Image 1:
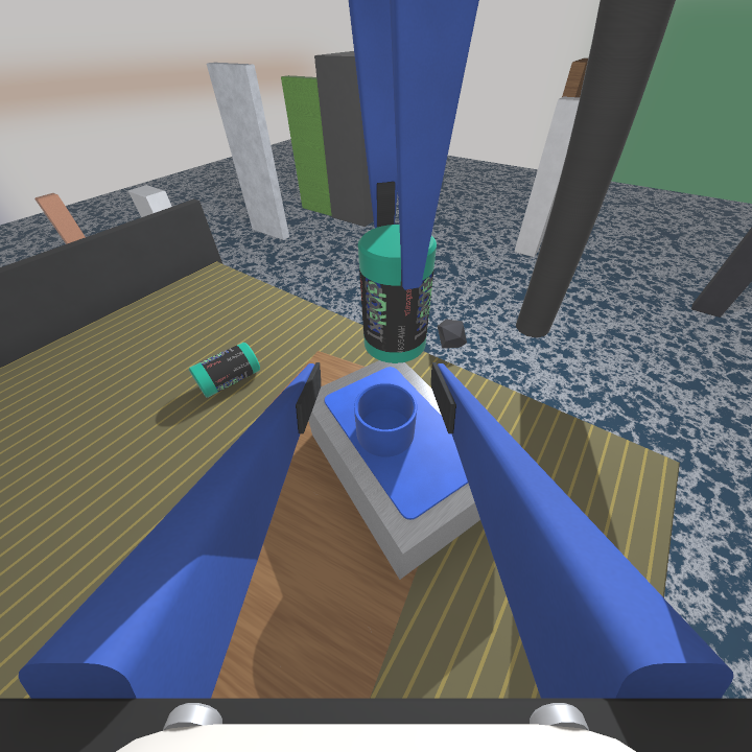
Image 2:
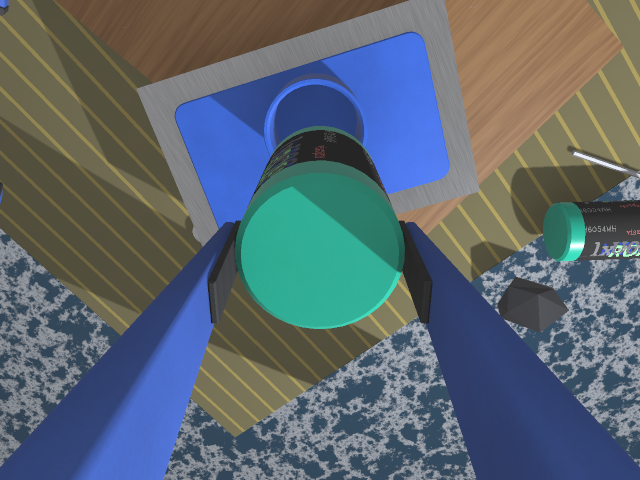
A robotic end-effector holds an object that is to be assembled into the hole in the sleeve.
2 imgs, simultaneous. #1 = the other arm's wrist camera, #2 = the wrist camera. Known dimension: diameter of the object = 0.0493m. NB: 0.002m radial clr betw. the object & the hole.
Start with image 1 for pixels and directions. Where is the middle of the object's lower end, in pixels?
[394, 343]
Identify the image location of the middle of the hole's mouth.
[385, 405]
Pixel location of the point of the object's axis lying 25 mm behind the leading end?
[395, 318]
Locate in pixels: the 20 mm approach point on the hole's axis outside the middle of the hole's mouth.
[385, 391]
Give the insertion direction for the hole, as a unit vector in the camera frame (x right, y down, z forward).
[0.02, 0.69, 0.72]
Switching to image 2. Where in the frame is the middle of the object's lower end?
[320, 181]
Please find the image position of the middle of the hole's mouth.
[315, 132]
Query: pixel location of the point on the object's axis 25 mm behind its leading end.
[320, 197]
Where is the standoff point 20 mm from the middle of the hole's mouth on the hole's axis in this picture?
[315, 139]
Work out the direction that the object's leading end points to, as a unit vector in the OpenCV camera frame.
[0.00, -0.37, 0.93]
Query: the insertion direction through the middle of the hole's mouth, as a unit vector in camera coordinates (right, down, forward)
[0.00, -0.38, 0.93]
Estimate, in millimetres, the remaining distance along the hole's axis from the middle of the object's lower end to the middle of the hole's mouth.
73.0 mm
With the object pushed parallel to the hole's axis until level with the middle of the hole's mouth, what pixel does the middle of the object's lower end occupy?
[320, 147]
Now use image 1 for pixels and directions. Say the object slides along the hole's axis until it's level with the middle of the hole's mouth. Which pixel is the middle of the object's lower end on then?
[393, 401]
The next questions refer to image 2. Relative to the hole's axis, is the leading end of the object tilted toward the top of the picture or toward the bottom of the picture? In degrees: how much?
0°
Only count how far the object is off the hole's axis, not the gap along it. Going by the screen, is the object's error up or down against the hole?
The error is down on the screen.
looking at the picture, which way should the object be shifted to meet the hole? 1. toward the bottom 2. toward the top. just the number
2
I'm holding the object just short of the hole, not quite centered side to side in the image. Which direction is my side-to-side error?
Rightward.
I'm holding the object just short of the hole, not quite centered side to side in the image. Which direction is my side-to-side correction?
Leftward.
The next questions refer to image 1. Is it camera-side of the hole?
No.
